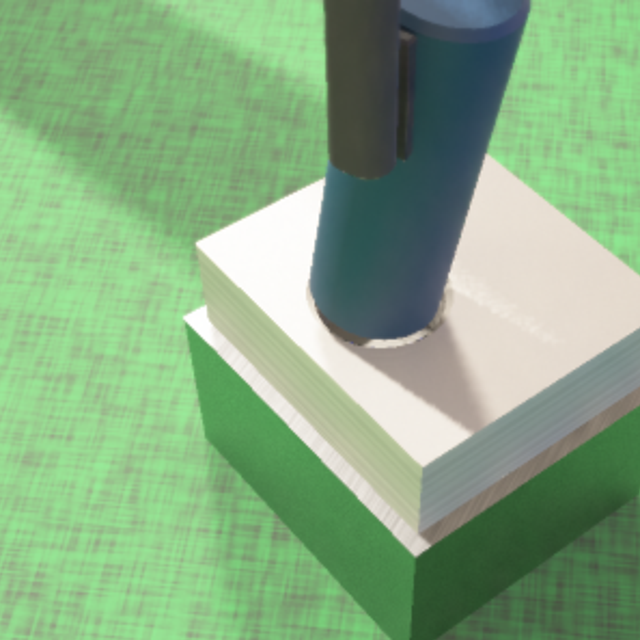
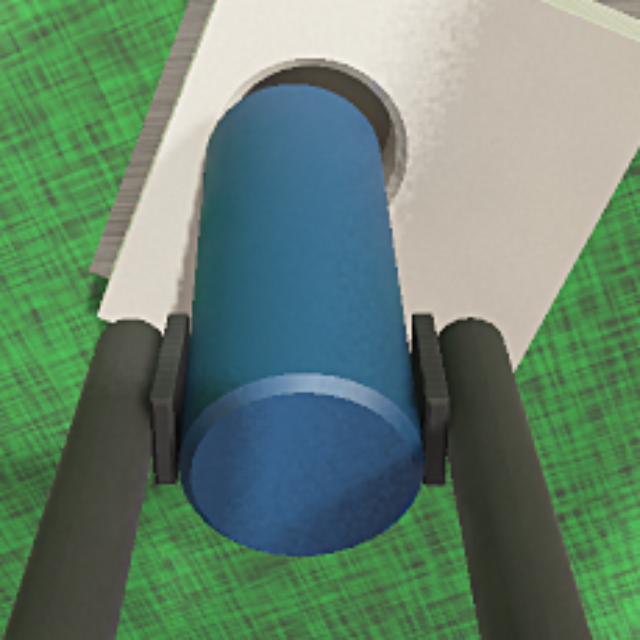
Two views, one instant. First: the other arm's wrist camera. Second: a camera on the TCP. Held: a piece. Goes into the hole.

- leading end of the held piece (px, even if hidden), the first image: (374, 292)
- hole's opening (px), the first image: (380, 292)
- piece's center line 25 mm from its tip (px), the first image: (396, 195)
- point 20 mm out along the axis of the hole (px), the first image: (381, 213)
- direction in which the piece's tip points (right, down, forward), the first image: [-0.19, 0.47, 0.86]
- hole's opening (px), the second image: (310, 153)
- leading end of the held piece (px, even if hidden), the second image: (292, 159)
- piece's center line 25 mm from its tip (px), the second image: (295, 252)
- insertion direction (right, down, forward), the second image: [0.02, -0.43, 0.90]
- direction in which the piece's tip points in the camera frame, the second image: [0.00, -0.57, 0.82]
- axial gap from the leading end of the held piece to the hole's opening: 2 mm
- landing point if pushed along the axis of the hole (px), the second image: (292, 154)
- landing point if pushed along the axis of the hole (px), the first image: (374, 301)
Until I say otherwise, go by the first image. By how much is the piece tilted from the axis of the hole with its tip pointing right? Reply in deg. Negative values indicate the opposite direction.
-9
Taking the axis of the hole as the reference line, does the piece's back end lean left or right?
right
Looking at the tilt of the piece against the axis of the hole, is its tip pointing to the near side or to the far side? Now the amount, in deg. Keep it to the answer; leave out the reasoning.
far side, 3 deg
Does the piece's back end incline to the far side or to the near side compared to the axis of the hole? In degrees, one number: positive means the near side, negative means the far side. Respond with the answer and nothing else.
+3
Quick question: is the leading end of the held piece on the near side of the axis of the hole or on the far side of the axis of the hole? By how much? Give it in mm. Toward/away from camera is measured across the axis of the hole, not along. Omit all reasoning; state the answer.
near side, 2 mm
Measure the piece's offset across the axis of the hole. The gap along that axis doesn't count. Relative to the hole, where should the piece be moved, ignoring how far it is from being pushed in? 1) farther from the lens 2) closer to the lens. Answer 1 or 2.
1
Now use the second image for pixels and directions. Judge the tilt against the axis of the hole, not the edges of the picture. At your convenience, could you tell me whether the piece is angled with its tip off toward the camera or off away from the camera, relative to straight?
Toward
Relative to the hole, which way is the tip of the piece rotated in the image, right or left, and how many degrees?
Left, 2 degrees
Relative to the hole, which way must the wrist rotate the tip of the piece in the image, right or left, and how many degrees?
Right, 2 degrees
